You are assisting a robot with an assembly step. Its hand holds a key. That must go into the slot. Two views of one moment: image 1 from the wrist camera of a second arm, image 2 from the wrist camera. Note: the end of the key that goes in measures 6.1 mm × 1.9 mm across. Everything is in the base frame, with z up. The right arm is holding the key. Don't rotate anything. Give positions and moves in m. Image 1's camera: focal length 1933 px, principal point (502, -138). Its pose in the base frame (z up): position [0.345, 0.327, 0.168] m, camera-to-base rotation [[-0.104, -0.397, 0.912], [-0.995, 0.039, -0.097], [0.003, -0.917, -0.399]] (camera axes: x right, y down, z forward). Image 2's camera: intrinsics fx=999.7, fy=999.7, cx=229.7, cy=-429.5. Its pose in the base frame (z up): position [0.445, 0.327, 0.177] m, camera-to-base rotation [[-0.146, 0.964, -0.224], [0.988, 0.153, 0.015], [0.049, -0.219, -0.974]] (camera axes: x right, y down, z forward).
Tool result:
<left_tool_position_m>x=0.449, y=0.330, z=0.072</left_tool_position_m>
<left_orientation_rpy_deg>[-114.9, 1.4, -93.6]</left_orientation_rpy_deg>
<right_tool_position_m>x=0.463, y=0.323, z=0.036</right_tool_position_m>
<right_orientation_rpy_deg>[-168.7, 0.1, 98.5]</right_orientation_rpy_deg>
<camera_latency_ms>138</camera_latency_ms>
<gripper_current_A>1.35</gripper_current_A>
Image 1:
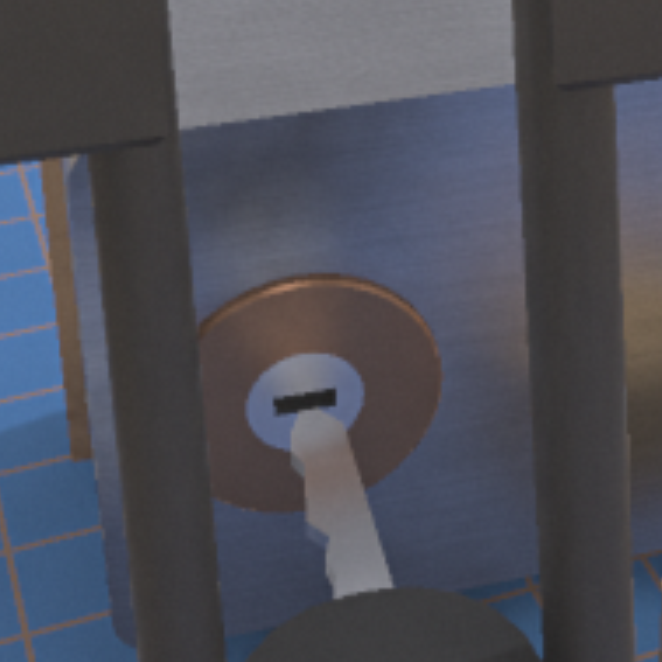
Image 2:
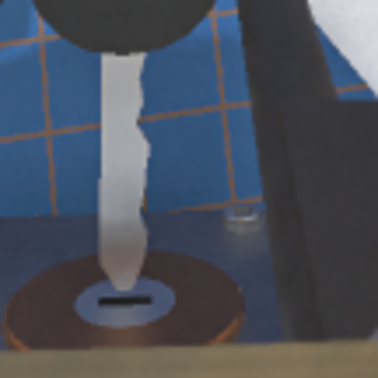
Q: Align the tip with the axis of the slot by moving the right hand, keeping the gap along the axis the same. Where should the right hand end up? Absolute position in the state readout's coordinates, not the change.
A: x=0.463, y=0.323, z=0.037
